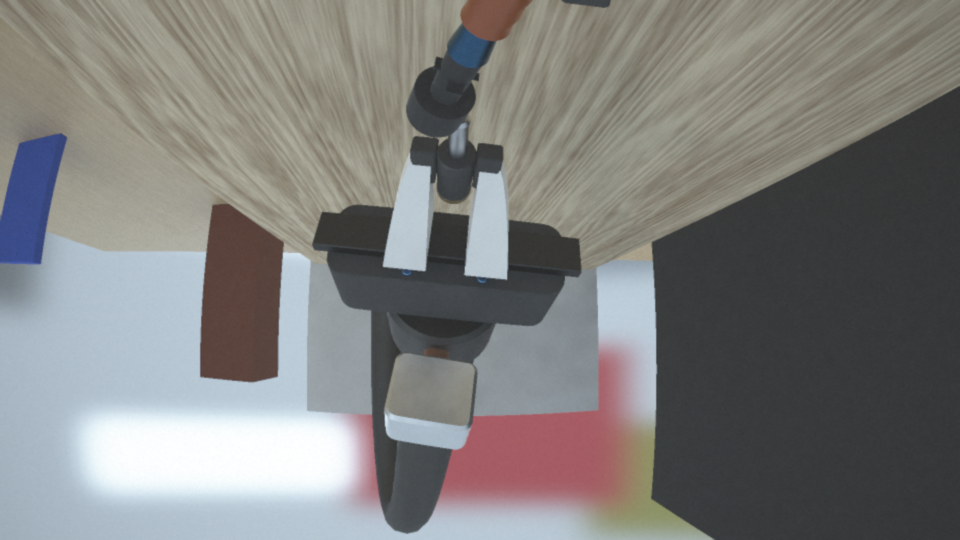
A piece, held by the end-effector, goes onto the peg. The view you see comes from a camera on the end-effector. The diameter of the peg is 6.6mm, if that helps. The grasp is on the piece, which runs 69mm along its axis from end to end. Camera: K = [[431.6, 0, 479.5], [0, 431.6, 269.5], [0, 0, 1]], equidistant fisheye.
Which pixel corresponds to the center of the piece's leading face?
(434, 111)

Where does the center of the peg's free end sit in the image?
(460, 117)

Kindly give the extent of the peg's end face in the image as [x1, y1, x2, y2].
[452, 111, 467, 124]

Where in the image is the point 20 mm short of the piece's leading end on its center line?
(454, 75)

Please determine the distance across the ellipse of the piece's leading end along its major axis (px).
58

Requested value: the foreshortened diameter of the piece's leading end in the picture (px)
49

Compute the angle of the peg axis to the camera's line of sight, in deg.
33

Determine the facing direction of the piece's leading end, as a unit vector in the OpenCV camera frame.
[-0.34, 0.13, 0.93]

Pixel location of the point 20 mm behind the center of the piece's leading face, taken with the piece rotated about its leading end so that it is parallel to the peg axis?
(434, 68)

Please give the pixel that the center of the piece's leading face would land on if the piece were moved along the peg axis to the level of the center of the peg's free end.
(434, 116)

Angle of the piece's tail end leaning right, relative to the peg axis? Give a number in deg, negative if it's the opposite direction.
+14

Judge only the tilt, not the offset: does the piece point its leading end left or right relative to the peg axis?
Left

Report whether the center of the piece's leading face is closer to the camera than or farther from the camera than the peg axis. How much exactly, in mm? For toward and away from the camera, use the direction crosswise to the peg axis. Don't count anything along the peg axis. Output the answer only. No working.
0.2 mm farther

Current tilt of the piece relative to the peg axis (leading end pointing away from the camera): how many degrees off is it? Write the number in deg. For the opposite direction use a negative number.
+4

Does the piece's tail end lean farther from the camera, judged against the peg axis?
No

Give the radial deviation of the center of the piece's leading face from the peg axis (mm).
7.5
